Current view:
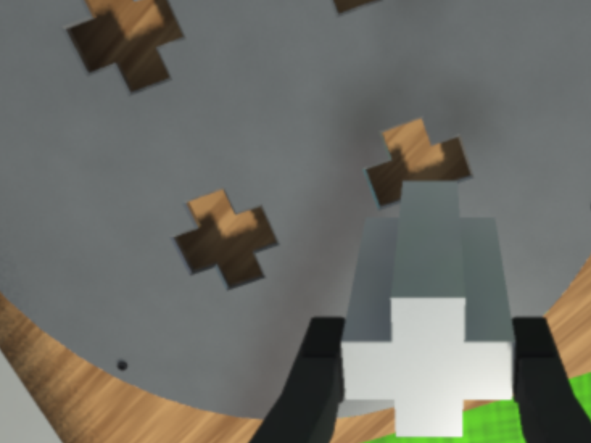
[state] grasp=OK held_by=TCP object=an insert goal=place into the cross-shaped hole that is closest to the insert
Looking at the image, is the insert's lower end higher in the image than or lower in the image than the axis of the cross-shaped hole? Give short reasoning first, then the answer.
Tip at (430, 241), cross-shaped hole at (418, 173)
Gap along the axis ≈ 80.4 mm
Pushed straight in, it lands at (425, 177)
Its miss has a component of 4.1 px toward the bottom of the picture
Scale that way ≈ 2.47 px/mm
Offset = 4.1 / 2.47 = 1.7 mm
Final answer: lower
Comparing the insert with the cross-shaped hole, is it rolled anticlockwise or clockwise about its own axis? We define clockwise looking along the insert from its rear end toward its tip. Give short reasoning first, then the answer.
Across its tip, its midline runs from (367, 241) to (493, 241)
Matched to the cross-shaped hole, that would run from (371, 259) to (491, 222)
So it's rolled about 19° clockwise
Final answer: clockwise
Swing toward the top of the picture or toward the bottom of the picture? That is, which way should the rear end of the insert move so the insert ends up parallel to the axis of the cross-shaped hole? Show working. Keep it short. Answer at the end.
Tip at (430, 241)
50 mm back along its center line: (429, 328)
If it were straight, that would be at (435, 306)
The difference has a component of 22.5 px toward the bottom of the picture
At about 3.69 px/mm, that's 22.5 / 3.69 = 6.1 mm
Its rear end leans asin(6.1 / 50) = 7° that way, so its tip points toward the top of the picture
Final answer: up
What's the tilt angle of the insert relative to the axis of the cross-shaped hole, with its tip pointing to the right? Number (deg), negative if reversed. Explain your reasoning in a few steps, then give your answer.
Tip at (430, 241)
50 mm back along its center line: (429, 328)
If it were straight, that would be at (435, 306)
The difference has a component of 6.6 px to the left
At about 4.05 px/mm, that's 6.6 / 4.05 = 1.6 mm
Its rear end leans asin(1.6 / 50) = 2° that way, so its tip points to the right
Final answer: +2
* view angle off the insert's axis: 26°
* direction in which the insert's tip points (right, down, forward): [0.00, -0.53, 0.85]
